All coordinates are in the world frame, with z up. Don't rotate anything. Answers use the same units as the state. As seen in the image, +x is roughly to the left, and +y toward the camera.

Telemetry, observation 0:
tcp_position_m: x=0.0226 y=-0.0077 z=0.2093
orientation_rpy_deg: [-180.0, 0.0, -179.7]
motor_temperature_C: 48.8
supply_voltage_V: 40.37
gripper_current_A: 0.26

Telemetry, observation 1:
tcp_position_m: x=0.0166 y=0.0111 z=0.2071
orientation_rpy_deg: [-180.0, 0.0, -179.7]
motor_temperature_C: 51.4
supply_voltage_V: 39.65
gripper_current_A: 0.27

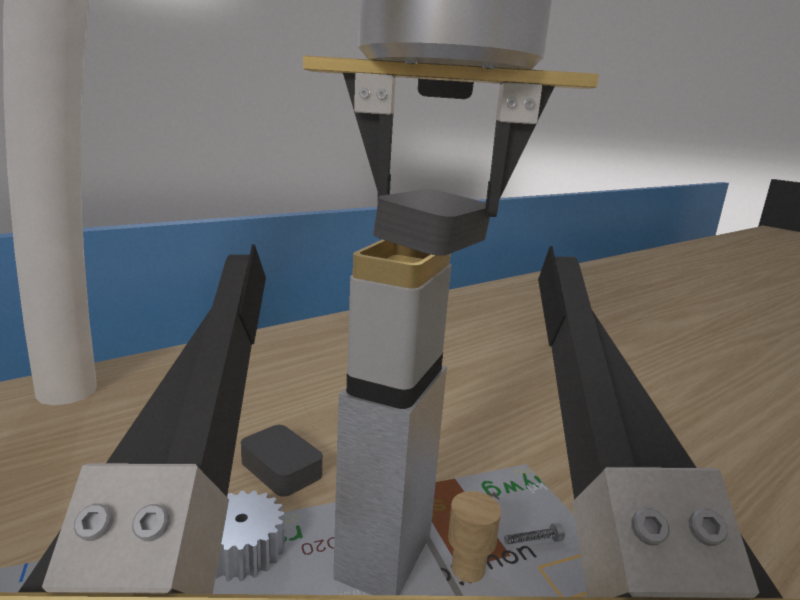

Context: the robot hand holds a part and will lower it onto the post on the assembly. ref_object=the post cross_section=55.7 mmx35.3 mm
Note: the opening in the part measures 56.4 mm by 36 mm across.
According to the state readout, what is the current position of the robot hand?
x=0.0166 y=0.0111 z=0.2071
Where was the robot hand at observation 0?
x=0.0226 y=-0.0077 z=0.2093
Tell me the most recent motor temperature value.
51.4 C
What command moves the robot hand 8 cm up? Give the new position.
x=0.0166 y=0.0111 z=0.2871
